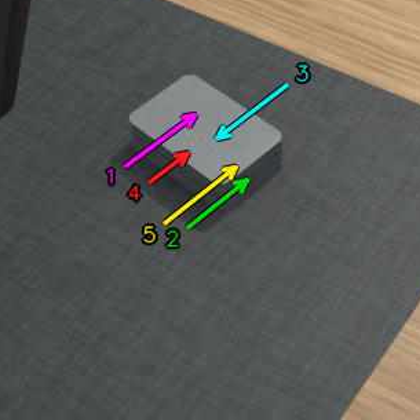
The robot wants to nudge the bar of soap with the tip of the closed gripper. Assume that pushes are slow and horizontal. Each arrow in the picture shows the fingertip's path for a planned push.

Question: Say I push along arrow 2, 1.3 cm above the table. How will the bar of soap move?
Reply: It slides, and turns counterclockwise by about 30° (seen from above).
